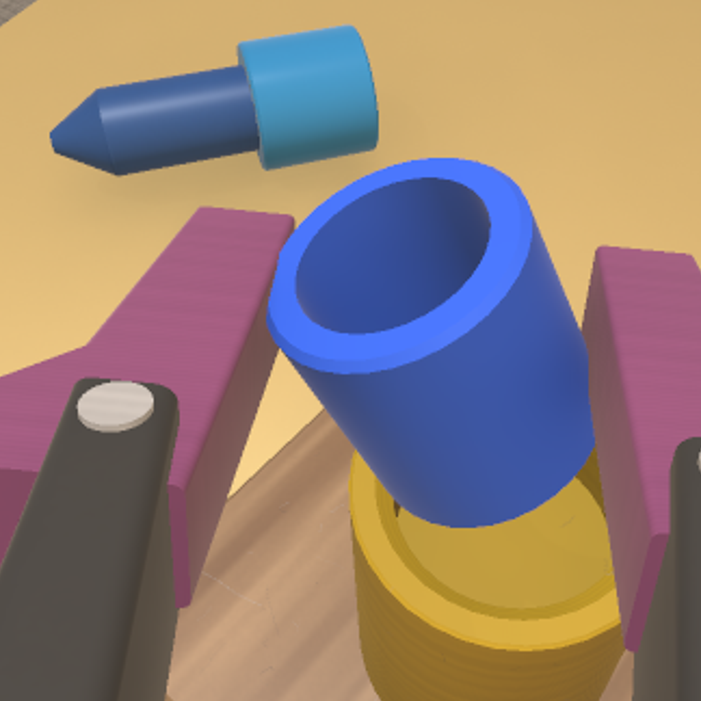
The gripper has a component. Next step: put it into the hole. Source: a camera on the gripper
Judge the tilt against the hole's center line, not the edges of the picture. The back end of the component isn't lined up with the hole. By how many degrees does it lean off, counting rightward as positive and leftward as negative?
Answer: -23°
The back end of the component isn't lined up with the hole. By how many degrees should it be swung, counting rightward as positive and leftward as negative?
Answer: +23°
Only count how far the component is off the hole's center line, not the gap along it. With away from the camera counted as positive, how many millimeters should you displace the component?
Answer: -1.2 mm
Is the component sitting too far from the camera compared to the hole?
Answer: Yes
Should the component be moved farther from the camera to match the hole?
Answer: No
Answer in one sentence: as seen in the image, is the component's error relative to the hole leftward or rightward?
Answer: Its error is leftward.
